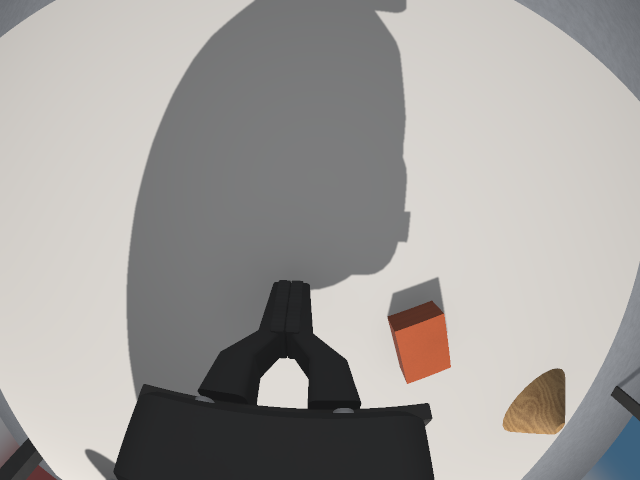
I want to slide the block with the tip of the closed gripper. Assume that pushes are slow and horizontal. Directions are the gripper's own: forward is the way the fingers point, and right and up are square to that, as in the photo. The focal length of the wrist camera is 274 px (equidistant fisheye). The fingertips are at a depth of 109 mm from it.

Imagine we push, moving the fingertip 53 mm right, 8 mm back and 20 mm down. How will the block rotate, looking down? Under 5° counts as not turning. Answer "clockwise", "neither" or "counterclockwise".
clockwise

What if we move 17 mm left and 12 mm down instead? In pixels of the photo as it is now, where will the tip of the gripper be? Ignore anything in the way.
[255, 312]

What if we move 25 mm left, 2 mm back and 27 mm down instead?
[242, 336]
